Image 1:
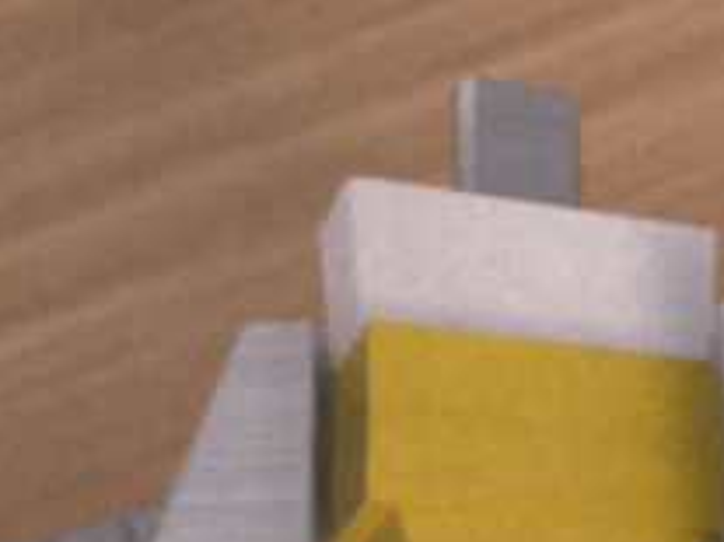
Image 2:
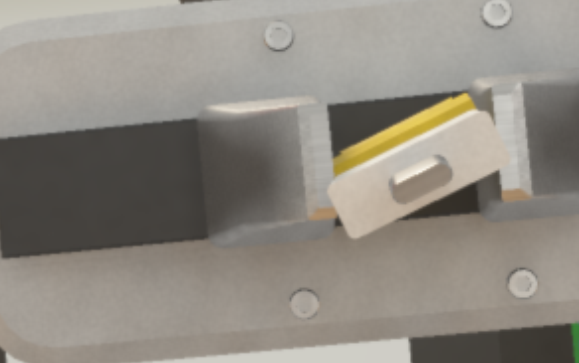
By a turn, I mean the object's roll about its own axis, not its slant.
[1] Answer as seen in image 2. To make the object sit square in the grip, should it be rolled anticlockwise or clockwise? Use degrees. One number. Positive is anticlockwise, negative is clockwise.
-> -20.9
